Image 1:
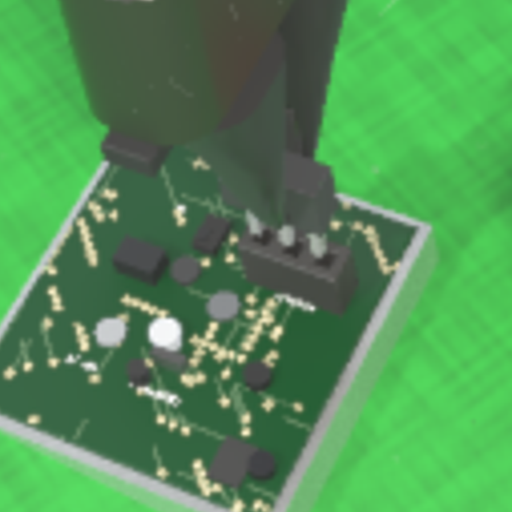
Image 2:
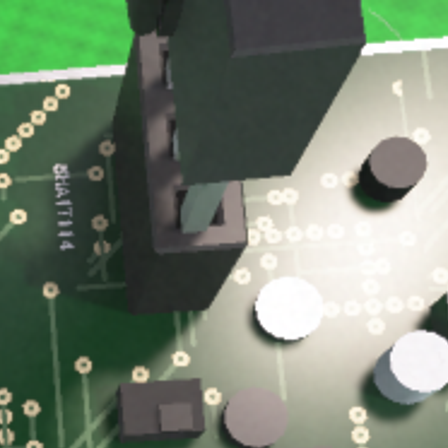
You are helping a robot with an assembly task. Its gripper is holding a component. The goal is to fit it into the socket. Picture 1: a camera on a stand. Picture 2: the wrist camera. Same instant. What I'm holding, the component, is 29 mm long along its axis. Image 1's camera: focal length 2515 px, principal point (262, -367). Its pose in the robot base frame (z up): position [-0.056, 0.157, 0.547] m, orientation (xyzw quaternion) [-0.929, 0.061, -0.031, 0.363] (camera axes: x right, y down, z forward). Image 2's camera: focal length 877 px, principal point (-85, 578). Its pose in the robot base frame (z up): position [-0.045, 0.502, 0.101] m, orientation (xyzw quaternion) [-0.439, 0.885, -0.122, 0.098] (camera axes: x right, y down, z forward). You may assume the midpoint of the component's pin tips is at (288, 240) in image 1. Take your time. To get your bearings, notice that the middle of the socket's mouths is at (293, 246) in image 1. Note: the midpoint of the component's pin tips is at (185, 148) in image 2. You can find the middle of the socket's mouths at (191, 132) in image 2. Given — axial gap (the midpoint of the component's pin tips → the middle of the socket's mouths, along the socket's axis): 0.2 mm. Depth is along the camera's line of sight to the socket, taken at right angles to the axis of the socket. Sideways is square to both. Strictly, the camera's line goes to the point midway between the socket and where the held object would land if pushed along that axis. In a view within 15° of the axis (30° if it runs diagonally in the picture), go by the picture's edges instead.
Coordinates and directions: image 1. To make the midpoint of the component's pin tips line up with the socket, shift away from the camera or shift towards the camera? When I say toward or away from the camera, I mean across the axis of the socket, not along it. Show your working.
Image 1: tip at (288, 240), socket at (293, 246)
Image 2: tip at (185, 148), socket at (191, 132)
Let g be the gap along the axis, d the offset away from image 1's camera, and s the offset to the right in image 1
s ≈ -1.0 mm
In image 1 it looks 1.5 mm out along the axis: 0.56 g + 0.83 d = 1.5
In image 2 it looks -1.5 mm out along the axis: 0.59 g - 0.71 d + 0.38 s = -1.5
Solving: g = 0.2 mm, d = 1.7 mm
So: towards
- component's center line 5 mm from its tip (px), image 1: (285, 227)
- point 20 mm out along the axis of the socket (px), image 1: (282, 196)
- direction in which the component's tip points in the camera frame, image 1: [0.12, 0.74, 0.66]
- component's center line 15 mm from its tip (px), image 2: (224, 39)
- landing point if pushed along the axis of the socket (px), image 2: (185, 149)
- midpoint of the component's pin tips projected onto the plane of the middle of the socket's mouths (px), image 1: (288, 241)
